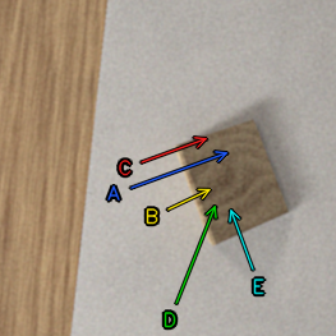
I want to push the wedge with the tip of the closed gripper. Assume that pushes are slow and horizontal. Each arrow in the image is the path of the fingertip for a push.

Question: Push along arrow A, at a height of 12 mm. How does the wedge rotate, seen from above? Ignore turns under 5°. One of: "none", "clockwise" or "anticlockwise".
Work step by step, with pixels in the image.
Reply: The push goes from (131, 187) to (226, 153).
In the image, it goes mostly right.
The center of mass is at (221, 183).
The push's line passes above the center of mass.
Pushing right, above the center of mass, turns it clockwise.
Answer: clockwise
